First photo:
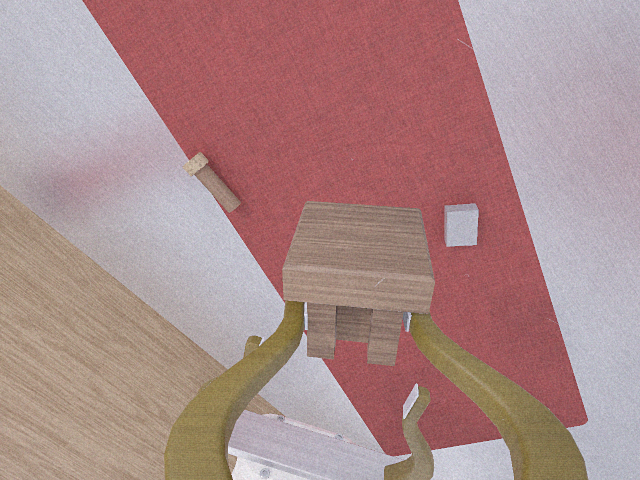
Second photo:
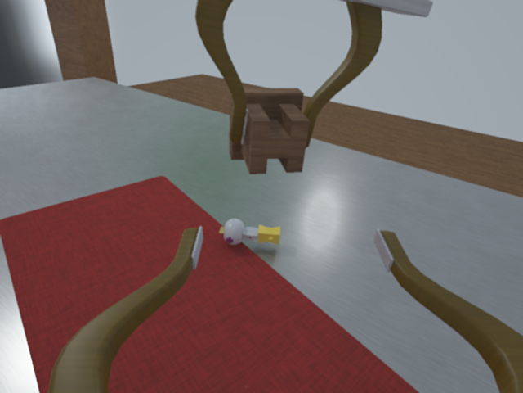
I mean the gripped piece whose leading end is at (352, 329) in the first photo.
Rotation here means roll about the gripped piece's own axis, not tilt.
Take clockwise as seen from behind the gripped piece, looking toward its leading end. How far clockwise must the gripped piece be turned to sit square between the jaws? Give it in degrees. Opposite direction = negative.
-6.8

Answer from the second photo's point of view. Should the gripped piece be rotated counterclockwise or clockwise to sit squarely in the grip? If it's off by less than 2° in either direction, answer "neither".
clockwise

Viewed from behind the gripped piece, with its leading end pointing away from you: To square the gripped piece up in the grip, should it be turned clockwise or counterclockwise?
counterclockwise

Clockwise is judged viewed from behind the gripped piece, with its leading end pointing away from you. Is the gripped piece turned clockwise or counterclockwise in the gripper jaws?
clockwise
